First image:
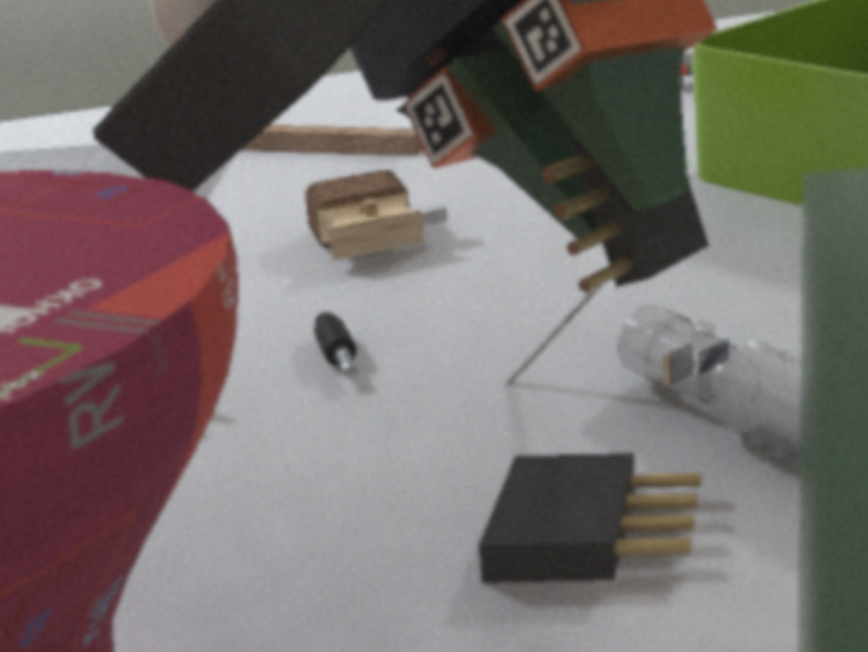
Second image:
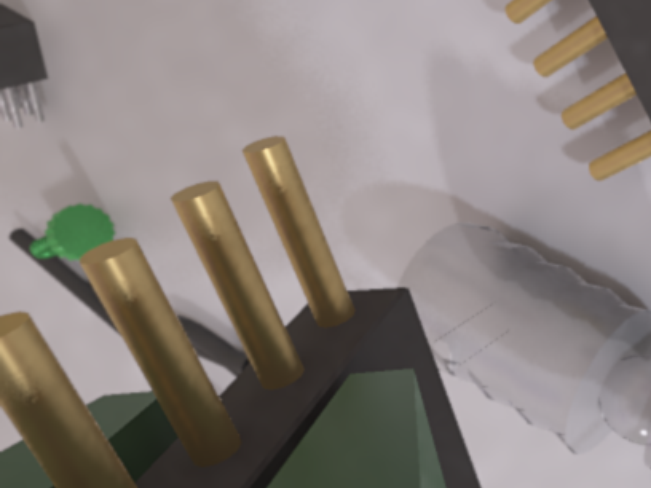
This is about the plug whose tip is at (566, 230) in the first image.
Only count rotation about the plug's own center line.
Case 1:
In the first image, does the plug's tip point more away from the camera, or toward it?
Toward
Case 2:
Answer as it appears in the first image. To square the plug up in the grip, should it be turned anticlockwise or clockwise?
Anticlockwise
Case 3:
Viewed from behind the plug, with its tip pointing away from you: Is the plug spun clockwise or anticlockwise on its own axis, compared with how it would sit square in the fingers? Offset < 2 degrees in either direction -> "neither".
Anticlockwise
